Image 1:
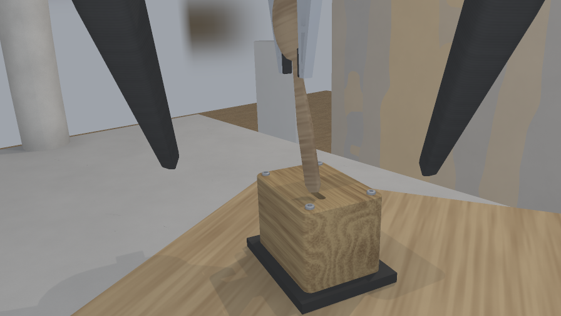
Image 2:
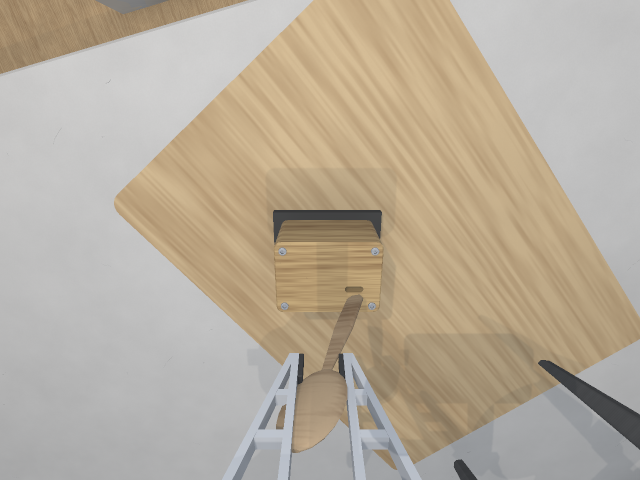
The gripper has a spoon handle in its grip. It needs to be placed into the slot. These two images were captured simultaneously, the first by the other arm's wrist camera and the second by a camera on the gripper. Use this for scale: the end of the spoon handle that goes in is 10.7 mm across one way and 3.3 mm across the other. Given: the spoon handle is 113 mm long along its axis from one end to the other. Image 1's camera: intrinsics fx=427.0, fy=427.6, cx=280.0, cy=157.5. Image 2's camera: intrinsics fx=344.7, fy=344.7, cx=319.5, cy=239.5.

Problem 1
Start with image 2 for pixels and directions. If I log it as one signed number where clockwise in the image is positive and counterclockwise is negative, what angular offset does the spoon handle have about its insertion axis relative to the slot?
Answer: -18°
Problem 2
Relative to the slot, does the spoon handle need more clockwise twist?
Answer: Yes.
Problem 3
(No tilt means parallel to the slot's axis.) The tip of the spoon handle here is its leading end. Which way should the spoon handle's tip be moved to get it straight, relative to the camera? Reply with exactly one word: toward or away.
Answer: toward
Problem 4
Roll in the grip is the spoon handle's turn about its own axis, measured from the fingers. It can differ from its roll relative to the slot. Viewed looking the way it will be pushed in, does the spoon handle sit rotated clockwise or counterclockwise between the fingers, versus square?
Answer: counterclockwise
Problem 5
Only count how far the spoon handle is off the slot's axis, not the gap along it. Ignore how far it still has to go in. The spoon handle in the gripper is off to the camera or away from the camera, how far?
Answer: Away from the camera, 4 mm.
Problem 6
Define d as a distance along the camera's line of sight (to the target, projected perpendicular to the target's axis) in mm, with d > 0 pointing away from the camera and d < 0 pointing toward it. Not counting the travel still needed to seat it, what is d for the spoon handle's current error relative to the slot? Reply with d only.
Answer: 4
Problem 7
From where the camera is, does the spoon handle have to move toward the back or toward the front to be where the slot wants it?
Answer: front
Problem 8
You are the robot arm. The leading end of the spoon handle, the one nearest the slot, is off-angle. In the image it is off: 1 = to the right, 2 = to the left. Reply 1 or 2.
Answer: 1
